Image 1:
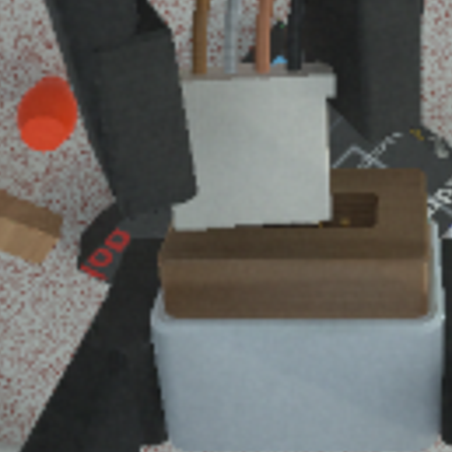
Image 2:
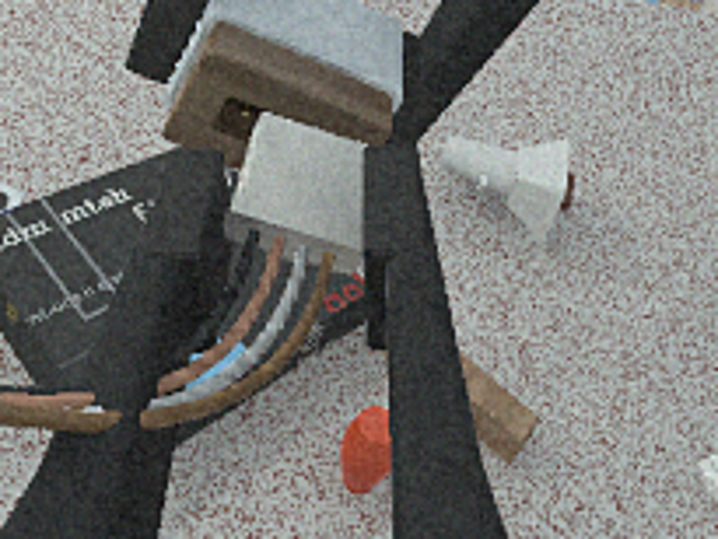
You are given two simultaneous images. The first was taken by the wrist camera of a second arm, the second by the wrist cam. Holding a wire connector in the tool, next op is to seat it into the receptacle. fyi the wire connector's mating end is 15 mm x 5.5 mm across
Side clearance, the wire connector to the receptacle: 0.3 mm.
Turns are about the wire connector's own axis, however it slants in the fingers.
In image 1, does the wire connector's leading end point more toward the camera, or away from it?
Away
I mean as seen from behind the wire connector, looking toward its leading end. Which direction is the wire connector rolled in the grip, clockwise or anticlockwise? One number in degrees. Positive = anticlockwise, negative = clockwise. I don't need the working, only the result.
-22
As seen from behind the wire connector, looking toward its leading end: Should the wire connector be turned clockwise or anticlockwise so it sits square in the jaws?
Anticlockwise
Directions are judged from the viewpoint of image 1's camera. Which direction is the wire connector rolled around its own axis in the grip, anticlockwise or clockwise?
Clockwise
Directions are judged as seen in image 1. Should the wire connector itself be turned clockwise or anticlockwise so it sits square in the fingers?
Anticlockwise
